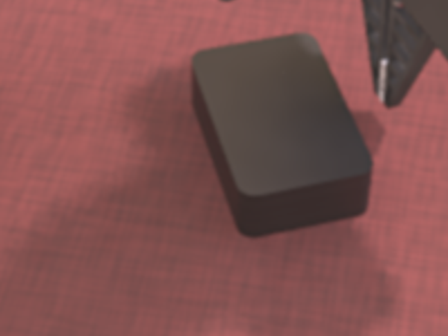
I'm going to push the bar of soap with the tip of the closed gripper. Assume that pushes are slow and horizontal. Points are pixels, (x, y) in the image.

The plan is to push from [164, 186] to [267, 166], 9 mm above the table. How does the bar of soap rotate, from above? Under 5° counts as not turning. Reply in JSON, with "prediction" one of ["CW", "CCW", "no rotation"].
{"prediction": "CCW"}
